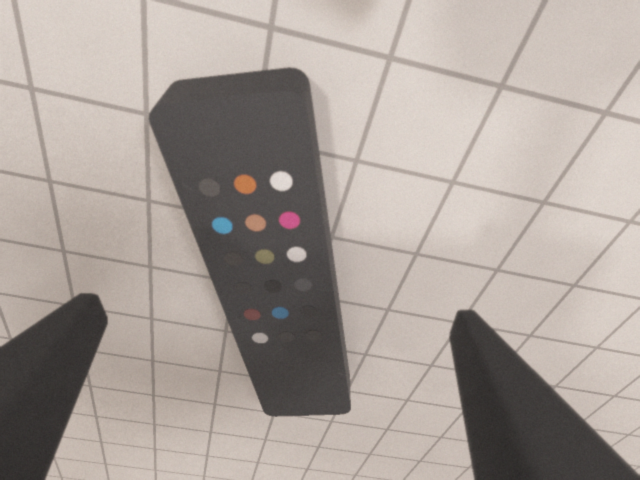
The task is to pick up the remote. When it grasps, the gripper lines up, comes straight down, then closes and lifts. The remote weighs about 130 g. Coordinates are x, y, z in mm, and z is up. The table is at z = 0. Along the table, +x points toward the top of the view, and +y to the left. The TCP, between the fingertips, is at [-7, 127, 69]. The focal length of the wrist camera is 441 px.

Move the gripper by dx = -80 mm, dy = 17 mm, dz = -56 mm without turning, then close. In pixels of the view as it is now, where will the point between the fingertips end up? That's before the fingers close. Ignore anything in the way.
[264, 333]

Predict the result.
It's held firmly, and lifts cleanly.

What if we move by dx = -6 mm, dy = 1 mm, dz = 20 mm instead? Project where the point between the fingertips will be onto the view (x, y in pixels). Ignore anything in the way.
[266, 402]

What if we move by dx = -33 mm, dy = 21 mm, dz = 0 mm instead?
[213, 385]

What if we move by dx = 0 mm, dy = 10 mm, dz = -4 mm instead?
[241, 300]

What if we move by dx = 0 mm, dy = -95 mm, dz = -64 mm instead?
[565, 179]
